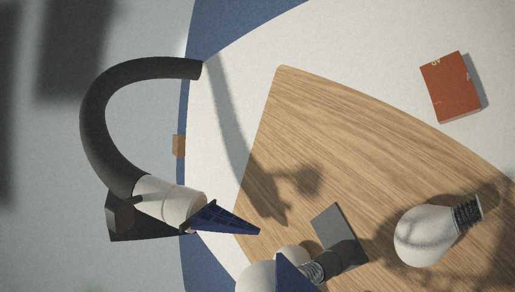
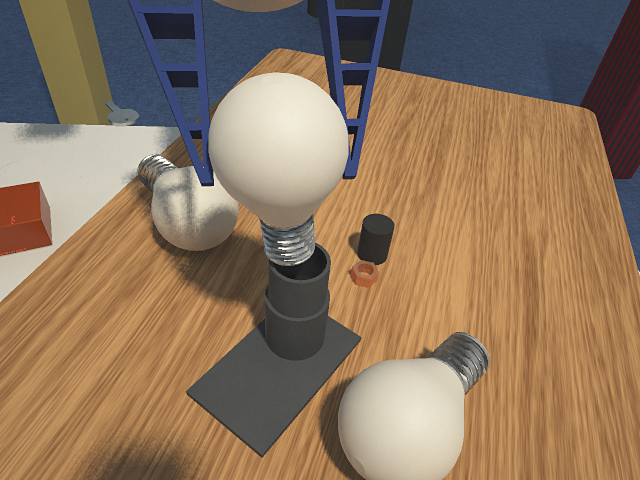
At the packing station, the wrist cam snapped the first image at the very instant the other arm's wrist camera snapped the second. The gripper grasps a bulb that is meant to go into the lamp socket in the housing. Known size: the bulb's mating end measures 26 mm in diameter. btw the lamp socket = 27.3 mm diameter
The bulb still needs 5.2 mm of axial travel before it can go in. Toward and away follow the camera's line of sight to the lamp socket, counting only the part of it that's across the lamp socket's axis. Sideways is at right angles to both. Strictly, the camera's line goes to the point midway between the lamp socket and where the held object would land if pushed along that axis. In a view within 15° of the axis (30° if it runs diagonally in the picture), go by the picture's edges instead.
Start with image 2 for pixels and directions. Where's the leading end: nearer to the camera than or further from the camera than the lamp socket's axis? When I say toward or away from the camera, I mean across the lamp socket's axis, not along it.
further
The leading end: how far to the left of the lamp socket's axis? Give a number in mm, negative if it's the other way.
5.3
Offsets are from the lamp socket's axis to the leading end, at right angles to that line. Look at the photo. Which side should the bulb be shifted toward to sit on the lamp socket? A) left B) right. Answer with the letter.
B
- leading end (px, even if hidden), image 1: (314, 272)
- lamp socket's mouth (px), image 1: (314, 272)
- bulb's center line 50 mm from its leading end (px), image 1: (277, 287)
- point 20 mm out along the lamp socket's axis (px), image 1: (301, 280)
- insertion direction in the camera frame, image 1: [0.82, 0.01, 0.57]
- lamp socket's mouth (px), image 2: (299, 260)
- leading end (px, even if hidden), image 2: (290, 248)
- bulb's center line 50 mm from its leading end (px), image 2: (281, 165)
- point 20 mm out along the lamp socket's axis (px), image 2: (301, 230)
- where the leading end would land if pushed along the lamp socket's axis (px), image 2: (289, 255)
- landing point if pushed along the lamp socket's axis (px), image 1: (317, 270)
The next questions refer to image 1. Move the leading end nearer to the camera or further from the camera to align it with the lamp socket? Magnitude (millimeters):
further, 5.9 mm
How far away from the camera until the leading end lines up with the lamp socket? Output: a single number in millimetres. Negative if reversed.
5.9
